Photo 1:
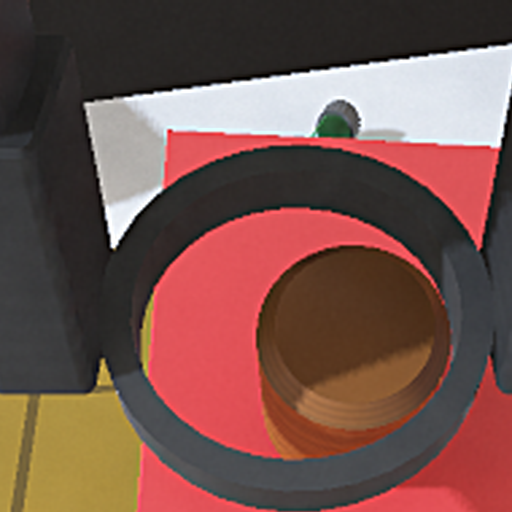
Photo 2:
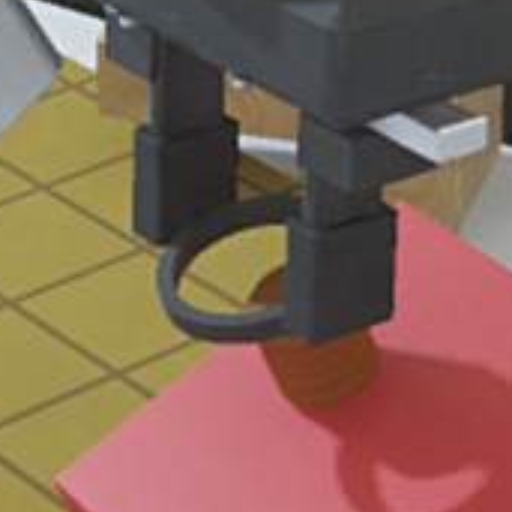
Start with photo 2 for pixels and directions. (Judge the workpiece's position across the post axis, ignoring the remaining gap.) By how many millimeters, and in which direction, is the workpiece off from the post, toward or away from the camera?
4.4 mm away from the camera
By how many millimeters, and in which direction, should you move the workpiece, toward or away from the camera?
4.4 mm toward the camera
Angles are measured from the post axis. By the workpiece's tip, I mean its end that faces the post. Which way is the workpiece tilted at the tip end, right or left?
Left
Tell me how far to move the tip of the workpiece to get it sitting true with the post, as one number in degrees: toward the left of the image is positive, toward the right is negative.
-6°
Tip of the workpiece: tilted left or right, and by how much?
Left by 6°
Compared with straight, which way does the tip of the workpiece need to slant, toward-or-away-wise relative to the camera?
Away from the camera
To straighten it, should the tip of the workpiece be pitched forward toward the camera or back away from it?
The tip should be pitched back away from the camera.
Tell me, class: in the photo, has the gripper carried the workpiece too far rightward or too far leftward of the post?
It has carried it too far leftward.
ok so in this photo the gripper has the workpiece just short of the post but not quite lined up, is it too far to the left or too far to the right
too far to the left
